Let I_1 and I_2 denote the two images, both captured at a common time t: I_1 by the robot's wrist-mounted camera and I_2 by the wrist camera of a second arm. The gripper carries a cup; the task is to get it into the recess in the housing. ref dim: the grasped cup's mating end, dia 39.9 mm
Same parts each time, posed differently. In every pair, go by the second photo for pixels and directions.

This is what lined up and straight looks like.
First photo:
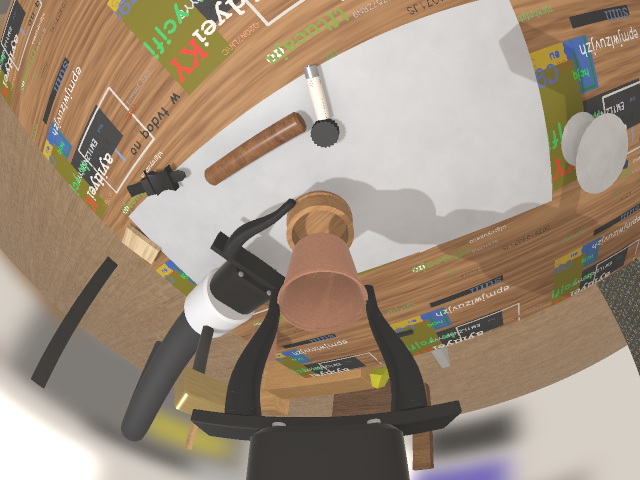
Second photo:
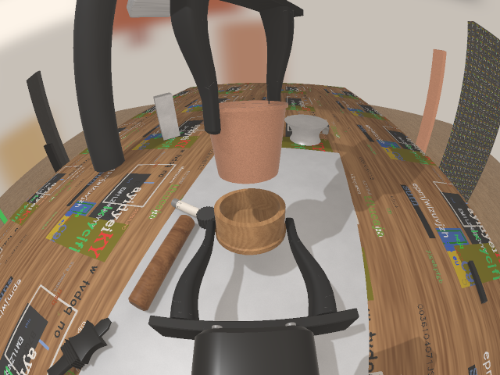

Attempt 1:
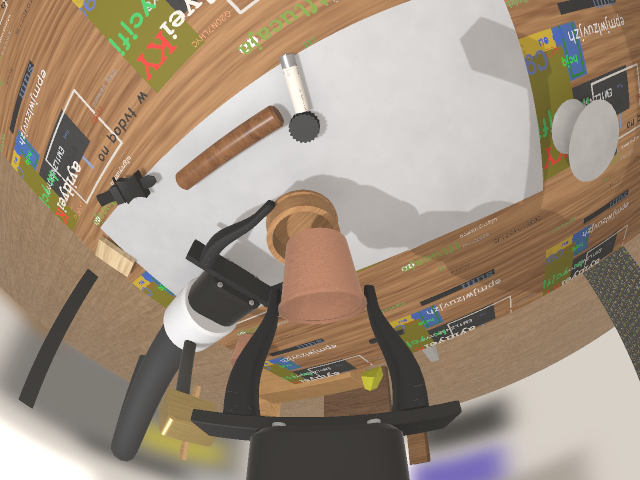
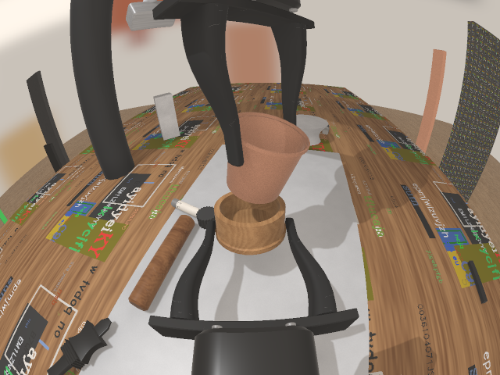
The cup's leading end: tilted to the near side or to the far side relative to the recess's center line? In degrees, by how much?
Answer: 15° to the far side
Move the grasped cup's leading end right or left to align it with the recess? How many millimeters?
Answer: 4 mm left
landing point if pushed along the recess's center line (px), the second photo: [254, 199]
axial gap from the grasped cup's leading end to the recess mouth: 14 mm

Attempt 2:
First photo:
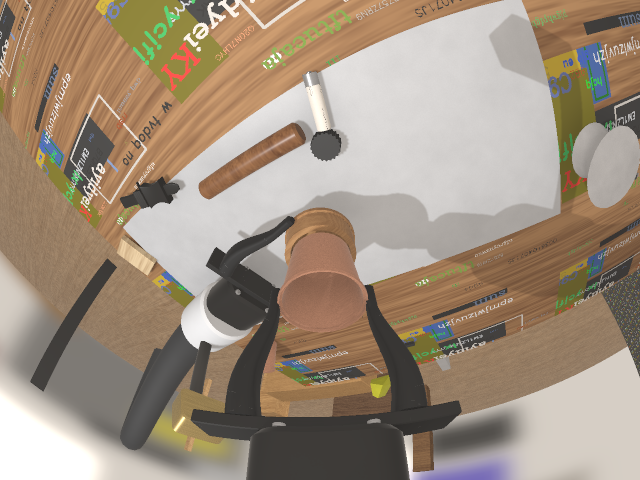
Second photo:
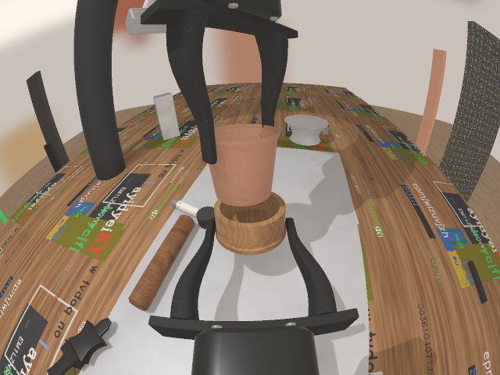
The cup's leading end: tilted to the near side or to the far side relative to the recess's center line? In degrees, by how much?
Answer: 0°
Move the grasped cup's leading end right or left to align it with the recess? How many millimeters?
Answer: 4 mm right
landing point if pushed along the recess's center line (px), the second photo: [244, 202]
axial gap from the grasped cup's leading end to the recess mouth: 9 mm

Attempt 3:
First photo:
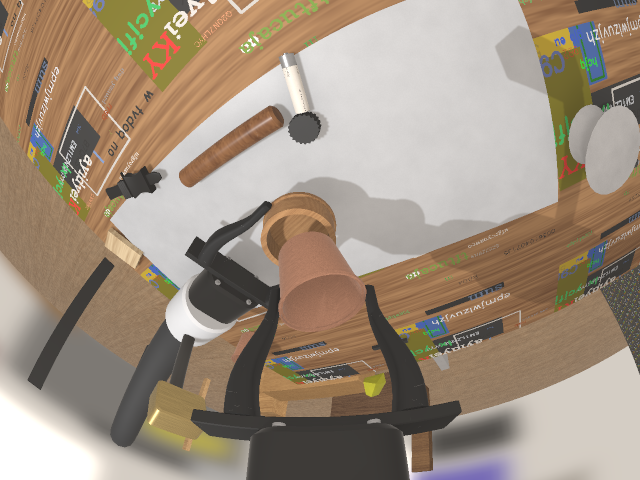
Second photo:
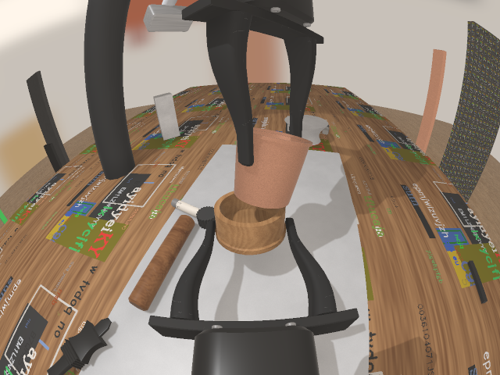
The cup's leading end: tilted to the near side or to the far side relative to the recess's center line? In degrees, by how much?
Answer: 7° to the near side
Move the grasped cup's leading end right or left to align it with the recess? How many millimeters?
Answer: 9 mm left
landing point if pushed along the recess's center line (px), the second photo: [262, 204]
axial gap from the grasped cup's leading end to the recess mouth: 7 mm
